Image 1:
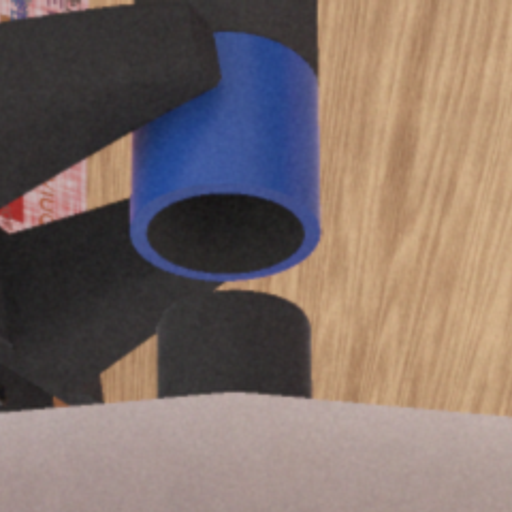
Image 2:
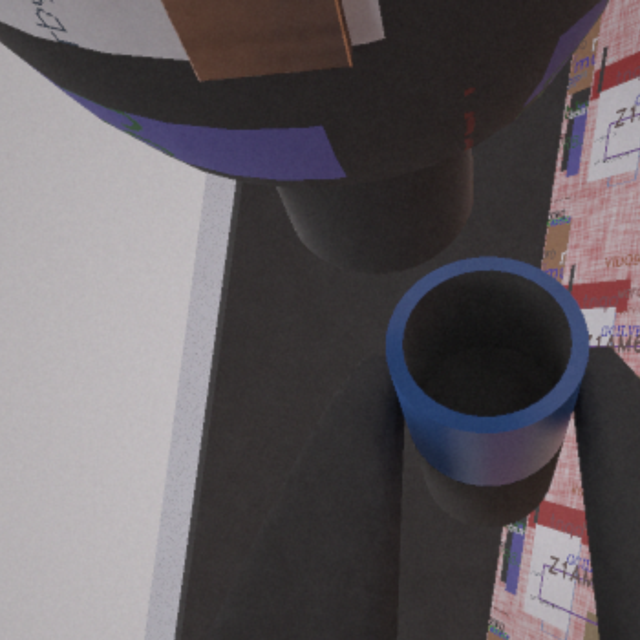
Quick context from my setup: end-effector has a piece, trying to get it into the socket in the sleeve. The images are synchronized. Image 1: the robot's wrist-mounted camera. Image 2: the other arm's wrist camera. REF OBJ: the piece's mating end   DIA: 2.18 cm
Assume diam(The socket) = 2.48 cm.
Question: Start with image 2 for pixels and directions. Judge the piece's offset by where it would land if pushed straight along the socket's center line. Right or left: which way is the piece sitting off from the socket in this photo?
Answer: left

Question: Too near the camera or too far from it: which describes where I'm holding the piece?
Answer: Too far from it.

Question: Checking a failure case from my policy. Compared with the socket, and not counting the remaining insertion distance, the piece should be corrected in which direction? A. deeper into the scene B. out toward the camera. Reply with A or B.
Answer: B

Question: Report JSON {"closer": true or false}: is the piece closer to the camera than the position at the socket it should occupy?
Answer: {"closer": false}
